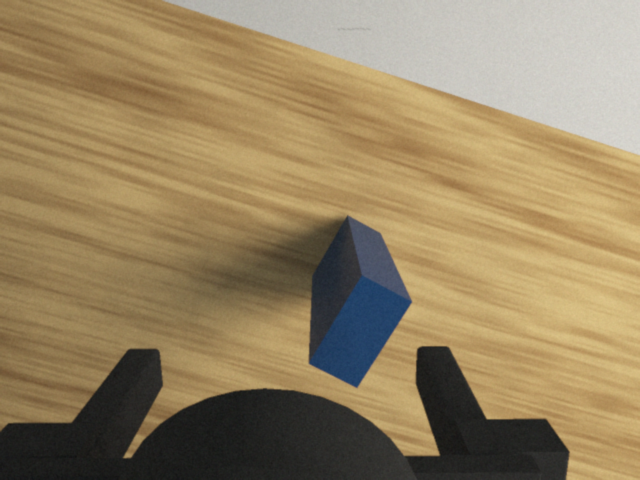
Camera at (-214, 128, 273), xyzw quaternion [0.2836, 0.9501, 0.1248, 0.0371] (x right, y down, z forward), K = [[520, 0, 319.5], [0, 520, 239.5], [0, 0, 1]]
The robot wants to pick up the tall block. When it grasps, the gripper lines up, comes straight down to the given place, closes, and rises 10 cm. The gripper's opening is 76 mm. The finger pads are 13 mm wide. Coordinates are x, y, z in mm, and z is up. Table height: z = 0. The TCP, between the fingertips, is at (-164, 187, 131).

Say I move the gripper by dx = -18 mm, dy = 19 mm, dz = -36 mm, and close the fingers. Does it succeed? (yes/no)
yes

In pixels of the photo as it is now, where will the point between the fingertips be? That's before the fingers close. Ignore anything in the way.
(363, 332)

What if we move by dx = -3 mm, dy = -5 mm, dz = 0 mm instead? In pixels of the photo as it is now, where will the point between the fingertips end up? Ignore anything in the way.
(286, 346)

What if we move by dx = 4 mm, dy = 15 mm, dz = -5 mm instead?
(306, 398)

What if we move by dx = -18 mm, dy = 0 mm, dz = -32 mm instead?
(336, 295)

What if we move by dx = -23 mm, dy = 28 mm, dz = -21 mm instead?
(393, 364)

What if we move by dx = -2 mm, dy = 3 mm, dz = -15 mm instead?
(302, 346)

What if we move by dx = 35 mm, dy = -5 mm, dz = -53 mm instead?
(218, 333)

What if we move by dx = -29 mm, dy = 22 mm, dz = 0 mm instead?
(409, 372)
